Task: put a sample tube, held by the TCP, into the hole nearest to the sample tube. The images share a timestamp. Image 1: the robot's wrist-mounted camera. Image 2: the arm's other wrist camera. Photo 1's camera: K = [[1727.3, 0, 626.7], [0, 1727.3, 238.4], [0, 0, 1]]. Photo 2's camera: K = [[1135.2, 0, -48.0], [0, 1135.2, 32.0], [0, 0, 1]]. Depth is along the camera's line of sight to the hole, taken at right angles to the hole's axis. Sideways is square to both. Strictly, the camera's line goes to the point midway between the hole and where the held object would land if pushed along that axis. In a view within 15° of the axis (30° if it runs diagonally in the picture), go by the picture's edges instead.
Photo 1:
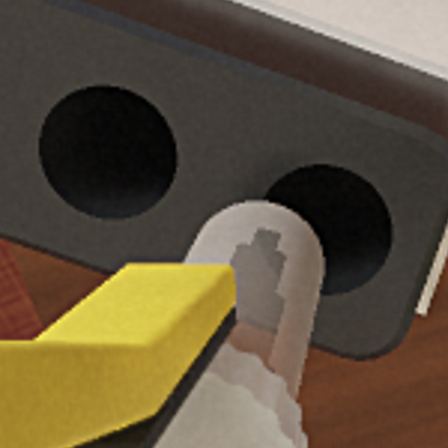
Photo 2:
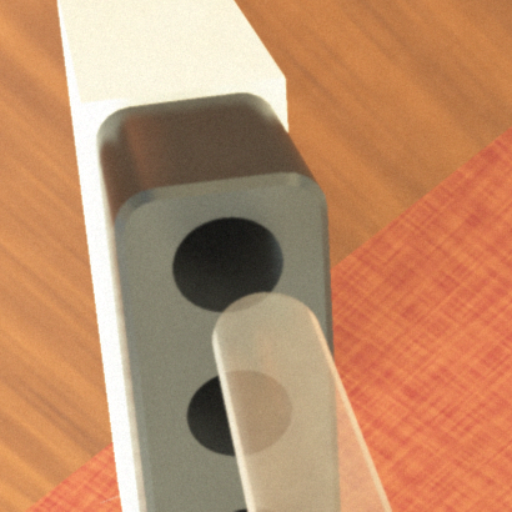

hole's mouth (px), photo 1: (324, 230)
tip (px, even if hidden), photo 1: (258, 263)
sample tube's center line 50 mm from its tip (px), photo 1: (211, 391)
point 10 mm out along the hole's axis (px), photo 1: (312, 251)
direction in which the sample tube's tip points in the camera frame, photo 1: [-0.11, -0.24, 0.96]
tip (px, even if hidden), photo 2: (265, 336)
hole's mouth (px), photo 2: (227, 265)
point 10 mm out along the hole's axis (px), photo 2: (240, 299)
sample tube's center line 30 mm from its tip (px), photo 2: (302, 458)
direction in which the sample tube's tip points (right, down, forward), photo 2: [0.10, -0.27, 0.96]
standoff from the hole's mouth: 12 mm
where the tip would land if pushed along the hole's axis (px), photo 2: (248, 293)
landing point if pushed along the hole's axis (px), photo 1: (276, 236)
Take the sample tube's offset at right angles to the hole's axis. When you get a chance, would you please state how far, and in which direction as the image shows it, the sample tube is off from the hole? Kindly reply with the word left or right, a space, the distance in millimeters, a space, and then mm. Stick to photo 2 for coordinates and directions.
right 2 mm
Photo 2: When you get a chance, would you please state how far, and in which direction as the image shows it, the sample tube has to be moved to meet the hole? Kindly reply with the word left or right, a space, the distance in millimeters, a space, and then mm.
left 2 mm
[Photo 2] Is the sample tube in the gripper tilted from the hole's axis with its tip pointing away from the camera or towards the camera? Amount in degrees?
away, 6 deg
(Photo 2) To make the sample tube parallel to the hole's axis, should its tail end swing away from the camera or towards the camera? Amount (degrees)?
away, 6 deg
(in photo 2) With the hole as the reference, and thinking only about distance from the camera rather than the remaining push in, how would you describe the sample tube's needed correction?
Closer to the camera
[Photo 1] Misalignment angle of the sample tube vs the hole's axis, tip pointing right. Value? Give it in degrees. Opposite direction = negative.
-6
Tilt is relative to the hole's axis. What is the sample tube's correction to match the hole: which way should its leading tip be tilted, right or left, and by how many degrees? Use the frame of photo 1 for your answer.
Right, 6 degrees
